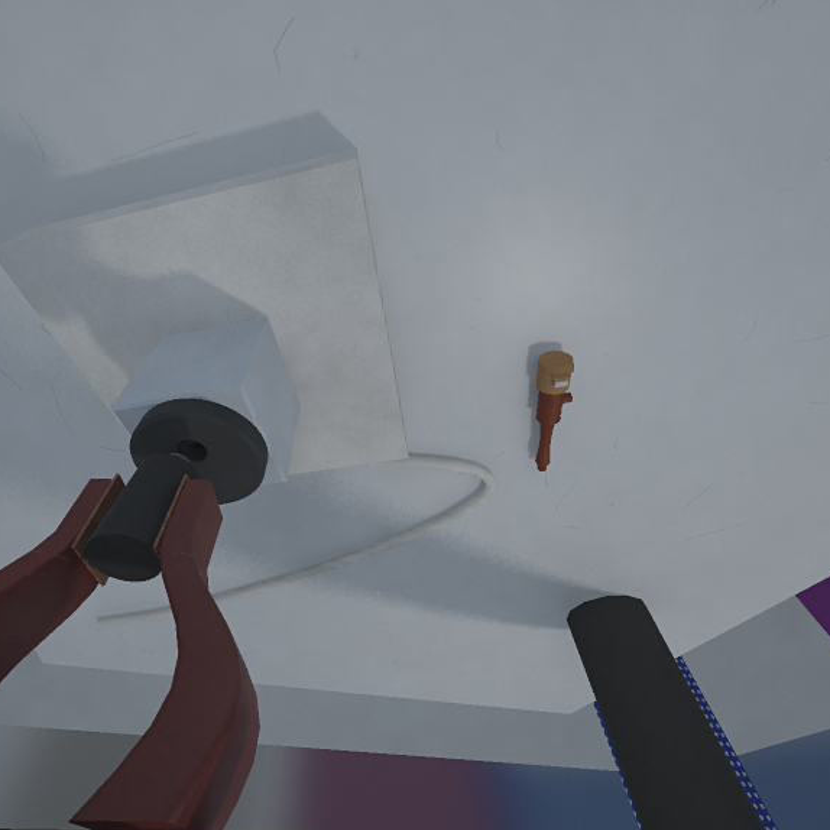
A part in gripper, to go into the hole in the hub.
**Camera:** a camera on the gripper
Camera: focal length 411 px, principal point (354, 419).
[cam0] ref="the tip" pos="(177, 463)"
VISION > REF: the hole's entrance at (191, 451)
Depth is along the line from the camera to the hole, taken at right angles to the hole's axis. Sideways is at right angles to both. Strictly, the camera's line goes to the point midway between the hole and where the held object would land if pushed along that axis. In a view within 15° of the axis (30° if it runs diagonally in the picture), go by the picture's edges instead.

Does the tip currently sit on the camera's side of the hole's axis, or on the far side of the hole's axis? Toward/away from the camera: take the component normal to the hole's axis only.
Far side
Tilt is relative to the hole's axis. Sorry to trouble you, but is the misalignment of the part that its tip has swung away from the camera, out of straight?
Yes
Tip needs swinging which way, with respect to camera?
Toward the camera.
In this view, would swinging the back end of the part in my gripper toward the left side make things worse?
Yes
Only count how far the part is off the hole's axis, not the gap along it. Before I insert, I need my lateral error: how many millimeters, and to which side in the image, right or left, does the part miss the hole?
2 mm, left
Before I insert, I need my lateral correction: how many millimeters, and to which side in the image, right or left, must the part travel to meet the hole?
2 mm, right
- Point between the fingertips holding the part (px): (161, 494)
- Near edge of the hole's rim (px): (195, 442)
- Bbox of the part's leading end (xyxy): [163, 453, 191, 474]
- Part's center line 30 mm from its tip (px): (133, 543)
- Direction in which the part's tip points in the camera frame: [0.01, -0.56, 0.83]
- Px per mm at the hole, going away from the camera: 2.2
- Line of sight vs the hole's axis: 48 degrees
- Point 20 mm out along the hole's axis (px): (168, 502)
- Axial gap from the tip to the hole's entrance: 4 mm
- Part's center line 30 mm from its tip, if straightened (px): (136, 551)
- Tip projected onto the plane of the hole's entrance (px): (181, 454)
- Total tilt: 6 degrees
